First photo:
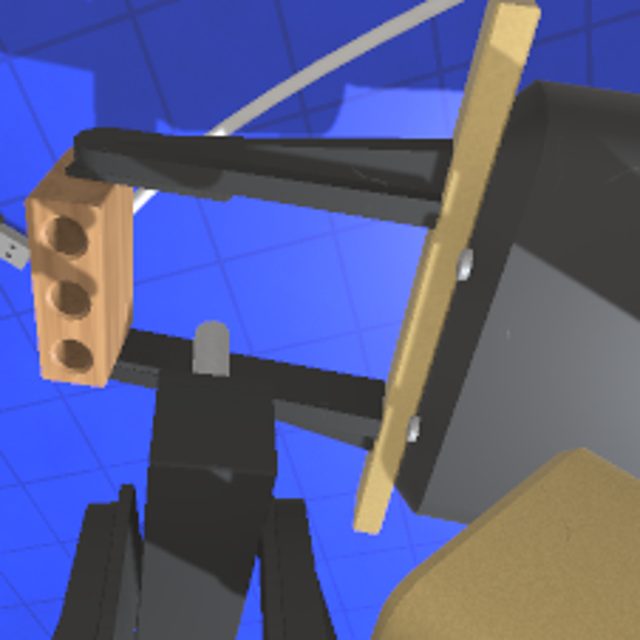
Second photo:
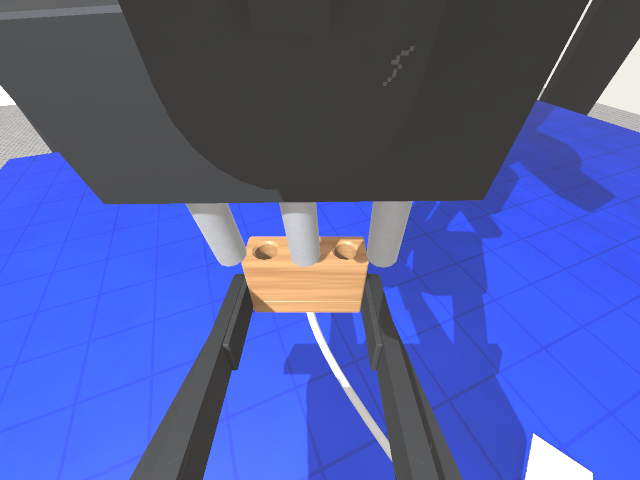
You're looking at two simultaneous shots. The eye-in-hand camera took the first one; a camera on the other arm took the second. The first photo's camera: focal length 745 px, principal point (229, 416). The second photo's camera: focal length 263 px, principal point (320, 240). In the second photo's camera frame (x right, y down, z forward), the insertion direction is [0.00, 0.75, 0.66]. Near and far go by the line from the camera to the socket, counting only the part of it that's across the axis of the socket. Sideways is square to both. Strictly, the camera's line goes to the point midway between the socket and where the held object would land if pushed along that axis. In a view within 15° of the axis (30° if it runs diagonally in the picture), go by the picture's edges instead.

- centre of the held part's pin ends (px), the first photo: (203, 400)
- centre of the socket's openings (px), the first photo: (68, 300)
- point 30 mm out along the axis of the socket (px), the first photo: (8, 404)
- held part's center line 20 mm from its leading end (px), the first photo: (198, 504)
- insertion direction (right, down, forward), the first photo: [0.12, -0.62, 0.77]
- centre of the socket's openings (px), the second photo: (305, 249)
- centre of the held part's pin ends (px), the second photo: (305, 254)
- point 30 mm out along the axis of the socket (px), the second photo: (301, 153)
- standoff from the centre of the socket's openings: 25.2 mm
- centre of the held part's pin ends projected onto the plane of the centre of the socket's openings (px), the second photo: (309, 335)
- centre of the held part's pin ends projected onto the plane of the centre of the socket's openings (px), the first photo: (225, 312)
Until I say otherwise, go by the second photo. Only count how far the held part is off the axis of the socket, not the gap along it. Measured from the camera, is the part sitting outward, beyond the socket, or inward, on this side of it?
Inward
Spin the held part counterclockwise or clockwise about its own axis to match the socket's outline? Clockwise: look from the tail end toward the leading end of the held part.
counterclockwise
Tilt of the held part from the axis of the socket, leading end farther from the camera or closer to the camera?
farther
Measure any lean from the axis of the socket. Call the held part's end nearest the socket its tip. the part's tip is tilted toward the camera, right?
no
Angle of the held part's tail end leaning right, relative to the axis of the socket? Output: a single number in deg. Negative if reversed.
-4
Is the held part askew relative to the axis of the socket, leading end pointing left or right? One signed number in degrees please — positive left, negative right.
-4
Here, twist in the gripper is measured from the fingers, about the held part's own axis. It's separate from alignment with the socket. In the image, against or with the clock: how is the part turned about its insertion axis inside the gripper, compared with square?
with the clock
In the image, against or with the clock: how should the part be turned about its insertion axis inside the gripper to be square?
against the clock
